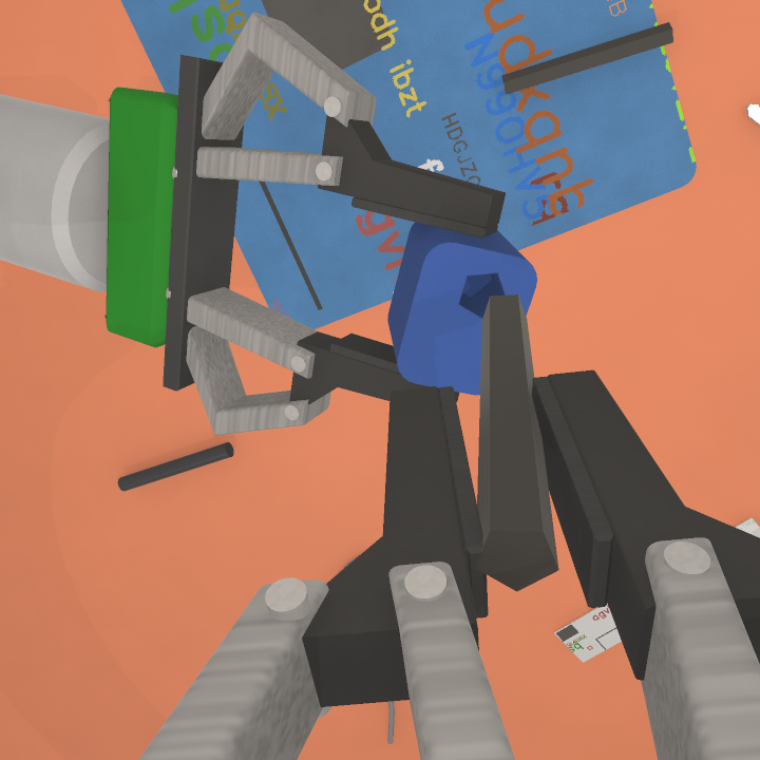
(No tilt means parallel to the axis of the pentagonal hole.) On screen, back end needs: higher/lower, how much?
Higher, 2°

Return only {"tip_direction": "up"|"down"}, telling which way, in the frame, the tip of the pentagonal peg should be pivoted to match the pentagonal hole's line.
{"tip_direction": "down"}

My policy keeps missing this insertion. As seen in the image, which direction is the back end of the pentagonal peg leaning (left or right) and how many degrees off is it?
Left, 12 degrees

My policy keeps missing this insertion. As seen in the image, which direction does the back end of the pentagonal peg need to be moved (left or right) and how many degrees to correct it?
Right, 12 degrees

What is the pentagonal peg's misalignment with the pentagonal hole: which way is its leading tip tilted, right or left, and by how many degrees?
Right, 12 degrees

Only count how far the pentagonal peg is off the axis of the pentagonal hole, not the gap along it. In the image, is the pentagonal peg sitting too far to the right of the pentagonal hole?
Yes
